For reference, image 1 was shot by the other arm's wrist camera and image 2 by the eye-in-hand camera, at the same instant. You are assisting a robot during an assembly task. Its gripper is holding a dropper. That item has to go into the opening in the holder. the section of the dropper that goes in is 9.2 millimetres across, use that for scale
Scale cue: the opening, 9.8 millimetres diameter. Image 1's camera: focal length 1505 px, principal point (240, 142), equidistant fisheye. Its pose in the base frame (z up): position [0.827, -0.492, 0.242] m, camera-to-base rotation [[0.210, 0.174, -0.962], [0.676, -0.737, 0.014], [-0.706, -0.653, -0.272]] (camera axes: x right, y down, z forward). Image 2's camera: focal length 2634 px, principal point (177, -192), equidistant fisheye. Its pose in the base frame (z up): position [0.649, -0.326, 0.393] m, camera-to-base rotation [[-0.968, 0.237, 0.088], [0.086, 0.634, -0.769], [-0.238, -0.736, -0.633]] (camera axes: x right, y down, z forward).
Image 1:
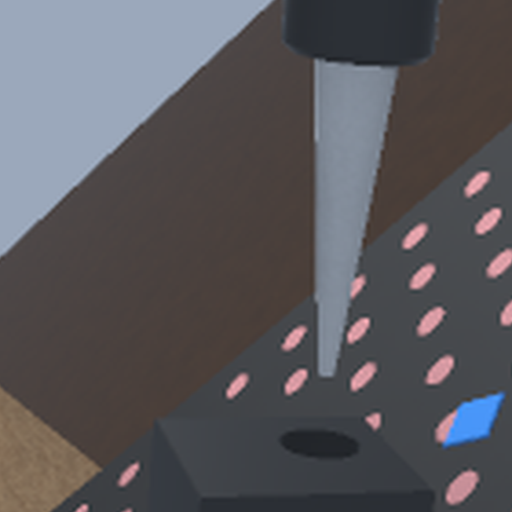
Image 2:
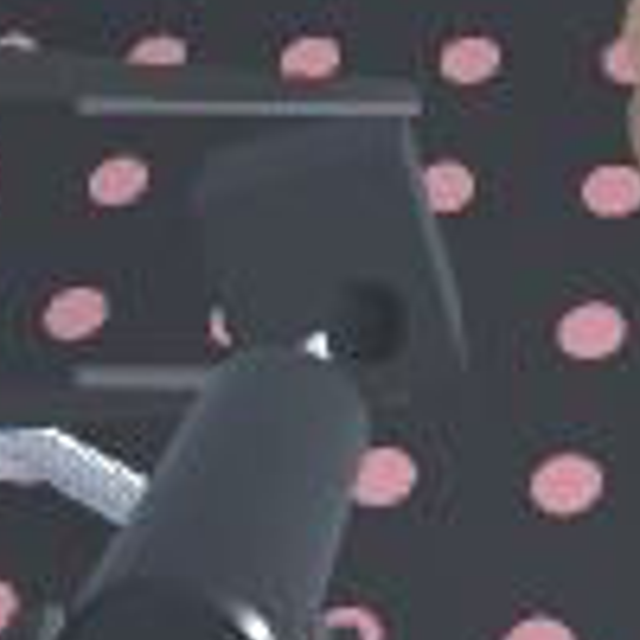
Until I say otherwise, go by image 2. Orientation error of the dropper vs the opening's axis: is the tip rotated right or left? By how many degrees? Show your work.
Tip at (319, 340)
50 mm back along its center line: (264, 466)
If it were straight, that would be at (302, 471)
The difference has a component of 37.8 px left
At about 11.3 px/mm, that's 37.8 / 11.3 = 3.3 mm
Its tail end leans asin(3.3 / 50) = 4° that way, so its tip points right
So: right, 4 deg

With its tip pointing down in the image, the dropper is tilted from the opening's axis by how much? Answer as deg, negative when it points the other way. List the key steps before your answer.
Tip at (319, 340)
50 mm back along its center line: (264, 466)
If it were straight, that would be at (302, 471)
The difference has a component of 3.4 px up in the image
At about 10.75 px/mm, that's 3.4 / 10.75 = 0.3 mm
Its tail end leans asin(0.3 / 50) = 0° that way
So: 0

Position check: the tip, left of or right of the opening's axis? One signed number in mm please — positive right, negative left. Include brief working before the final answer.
Tip at (319, 340), opening at (365, 323)
Gap along the axis ≈ 10.3 mm
Pushed straight in, it lands at (321, 319)
Its miss has a component of 43.7 px left
Scale that way ≈ 9.02 px/mm
Offset = 43.7 / 9.02 = 4.8 mm
So: -4.8

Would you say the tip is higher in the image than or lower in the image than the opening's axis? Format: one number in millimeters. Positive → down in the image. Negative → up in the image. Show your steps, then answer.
Tip at (319, 340), opening at (365, 323)
Gap along the axis ≈ 10.3 mm
Pushed straight in, it lands at (321, 319)
Its miss has a component of 3.9 px up in the image
Scale that way ≈ 8.74 px/mm
Offset = 3.9 / 8.74 = 0.4 mm
So: -0.4
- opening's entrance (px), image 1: (320, 443)
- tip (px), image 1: (325, 373)
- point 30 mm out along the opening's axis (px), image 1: (345, 194)
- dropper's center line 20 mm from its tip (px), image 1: (342, 202)
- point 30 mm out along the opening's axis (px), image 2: (361, 391)
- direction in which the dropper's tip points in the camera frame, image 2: [0.15, -0.03, 0.99]
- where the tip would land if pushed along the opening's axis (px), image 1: (316, 458)

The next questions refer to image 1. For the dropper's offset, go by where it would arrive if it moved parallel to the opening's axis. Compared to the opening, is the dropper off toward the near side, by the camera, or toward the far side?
Toward the near side, 4.9 mm.

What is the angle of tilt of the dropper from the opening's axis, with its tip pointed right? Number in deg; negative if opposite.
0
